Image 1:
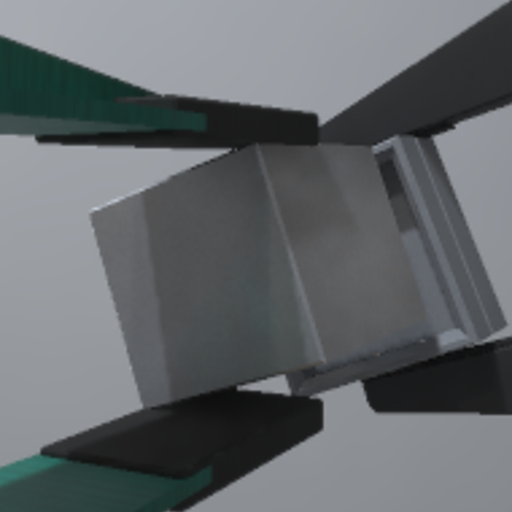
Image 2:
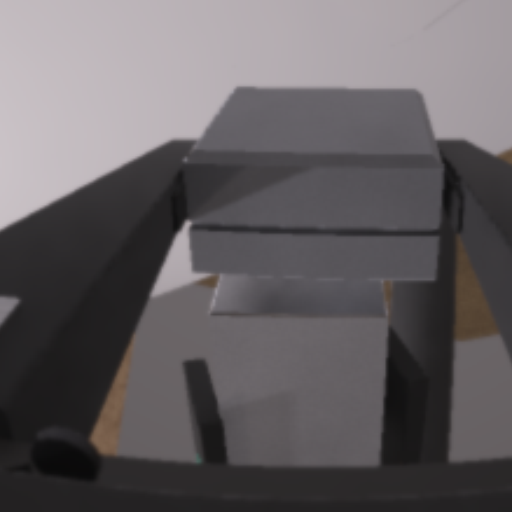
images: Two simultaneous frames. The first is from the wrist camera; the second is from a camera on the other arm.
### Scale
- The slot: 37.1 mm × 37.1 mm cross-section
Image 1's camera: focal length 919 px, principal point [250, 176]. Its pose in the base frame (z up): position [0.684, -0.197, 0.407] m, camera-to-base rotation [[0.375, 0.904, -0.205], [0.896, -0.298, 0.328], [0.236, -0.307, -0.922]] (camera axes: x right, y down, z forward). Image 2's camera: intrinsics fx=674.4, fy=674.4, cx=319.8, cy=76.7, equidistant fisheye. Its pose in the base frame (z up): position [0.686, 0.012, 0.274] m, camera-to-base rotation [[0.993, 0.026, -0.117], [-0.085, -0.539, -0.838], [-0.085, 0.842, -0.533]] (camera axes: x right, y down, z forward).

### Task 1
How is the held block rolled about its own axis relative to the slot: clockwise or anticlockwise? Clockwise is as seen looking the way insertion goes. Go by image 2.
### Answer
clockwise

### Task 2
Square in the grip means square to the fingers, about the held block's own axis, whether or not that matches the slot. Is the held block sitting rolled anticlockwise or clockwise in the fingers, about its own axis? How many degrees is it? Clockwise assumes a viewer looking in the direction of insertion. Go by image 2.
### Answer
anticlockwise, 18°

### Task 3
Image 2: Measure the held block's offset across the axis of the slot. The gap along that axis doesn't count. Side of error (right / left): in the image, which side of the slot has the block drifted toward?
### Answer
Left

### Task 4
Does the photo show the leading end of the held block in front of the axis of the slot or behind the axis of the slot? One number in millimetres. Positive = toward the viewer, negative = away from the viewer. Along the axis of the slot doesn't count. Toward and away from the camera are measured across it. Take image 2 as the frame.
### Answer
+1

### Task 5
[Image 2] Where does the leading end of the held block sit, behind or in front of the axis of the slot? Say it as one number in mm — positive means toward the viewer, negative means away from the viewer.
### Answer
+1
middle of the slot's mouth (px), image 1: [343, 273]
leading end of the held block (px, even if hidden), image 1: [323, 256]
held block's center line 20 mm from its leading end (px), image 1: [277, 265]
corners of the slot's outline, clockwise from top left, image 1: [244, 222], [388, 158], [455, 330], [301, 381]
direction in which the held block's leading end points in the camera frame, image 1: [0.49, -0.01, 0.87]
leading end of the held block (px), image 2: [301, 270]
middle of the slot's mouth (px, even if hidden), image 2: [320, 224]
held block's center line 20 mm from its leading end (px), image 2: [302, 344]
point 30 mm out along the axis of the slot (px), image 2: [320, 338]
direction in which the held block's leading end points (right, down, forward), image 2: [0.00, -0.97, -0.24]
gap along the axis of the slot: 10 mm
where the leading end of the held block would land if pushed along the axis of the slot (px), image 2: [300, 227]
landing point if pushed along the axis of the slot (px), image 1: [344, 252]

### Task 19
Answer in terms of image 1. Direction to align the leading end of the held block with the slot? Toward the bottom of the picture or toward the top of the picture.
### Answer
down

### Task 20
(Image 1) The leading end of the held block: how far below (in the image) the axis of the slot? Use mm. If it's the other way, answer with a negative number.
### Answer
-4

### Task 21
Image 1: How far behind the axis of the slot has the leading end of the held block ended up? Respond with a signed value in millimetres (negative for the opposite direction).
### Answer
-1

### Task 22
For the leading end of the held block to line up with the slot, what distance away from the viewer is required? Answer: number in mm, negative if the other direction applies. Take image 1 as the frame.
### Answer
+1
